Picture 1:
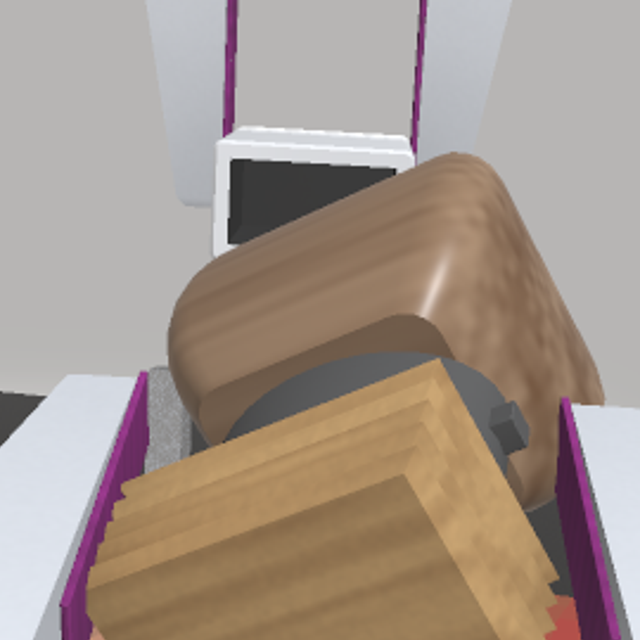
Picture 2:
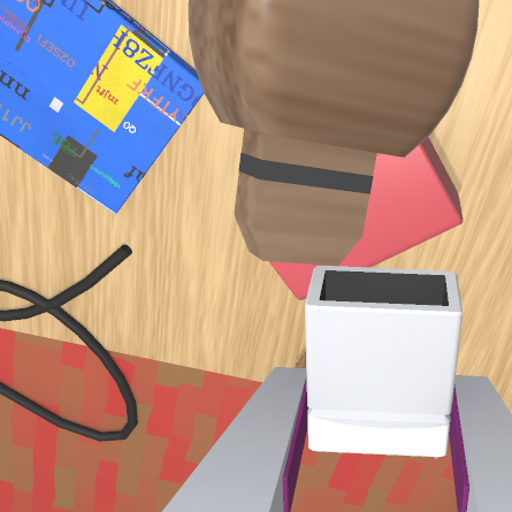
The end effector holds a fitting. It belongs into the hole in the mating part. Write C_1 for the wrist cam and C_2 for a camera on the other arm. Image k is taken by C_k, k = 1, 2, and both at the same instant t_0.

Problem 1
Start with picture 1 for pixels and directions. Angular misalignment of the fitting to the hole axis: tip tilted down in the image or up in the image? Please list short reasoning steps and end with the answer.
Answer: Tip at (432, 226)
50 mm back along its center line: (358, 458)
If it were straight, that would be at (458, 308)
The difference has a component of 156.8 px down in the image
At about 12.34 px/mm, that's 156.8 / 12.34 = 12.7 mm
Its rear end leans asin(12.7 / 50) = 15° that way, so its tip points up in the image
So: up
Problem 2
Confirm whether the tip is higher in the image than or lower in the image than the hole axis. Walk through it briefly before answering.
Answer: Tip at (432, 226), hole at (311, 206)
Gap along the axis ≈ 3.7 mm
Pushed straight in, it lands at (431, 222)
Its miss has a component of 15.3 px down in the image
Scale that way ≈ 8.68 px/mm
Offset = 15.3 / 8.68 = 1.8 mm
So: lower
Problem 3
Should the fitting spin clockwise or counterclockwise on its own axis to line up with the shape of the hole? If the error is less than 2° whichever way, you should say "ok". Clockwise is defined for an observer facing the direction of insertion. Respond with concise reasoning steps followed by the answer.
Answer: Across its tip, its midline runs from (384, 246) to (481, 204)
Matched to the hole, that would run from (378, 220) to (486, 231)
So it's rolled about 30° counterclockwise
So: clockwise
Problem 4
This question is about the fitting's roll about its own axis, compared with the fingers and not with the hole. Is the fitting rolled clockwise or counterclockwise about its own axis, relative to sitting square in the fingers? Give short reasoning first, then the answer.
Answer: Across its tip, its midline runs from (384, 246) to (481, 204)
Square in the fingers, that would run from (378, 219) to (486, 232)
So it's rolled about 31° counterclockwise
So: counterclockwise
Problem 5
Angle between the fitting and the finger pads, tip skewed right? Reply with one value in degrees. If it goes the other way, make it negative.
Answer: 8
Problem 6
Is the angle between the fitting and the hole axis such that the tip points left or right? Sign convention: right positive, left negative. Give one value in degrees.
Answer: 9
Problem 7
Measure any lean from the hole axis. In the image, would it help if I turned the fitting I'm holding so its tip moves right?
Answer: No
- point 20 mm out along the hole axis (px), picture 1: (302, 229)
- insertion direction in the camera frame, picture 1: [0.01, -0.18, 0.98]
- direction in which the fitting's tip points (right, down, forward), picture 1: [0.17, -0.43, 0.89]
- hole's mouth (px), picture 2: (384, 287)
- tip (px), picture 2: (293, 258)
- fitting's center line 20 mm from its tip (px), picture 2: (314, 121)
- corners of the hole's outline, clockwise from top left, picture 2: (325, 270), (445, 275), (448, 306), (319, 300)
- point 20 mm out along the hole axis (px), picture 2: (390, 156)
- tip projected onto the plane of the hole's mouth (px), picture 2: (294, 280)
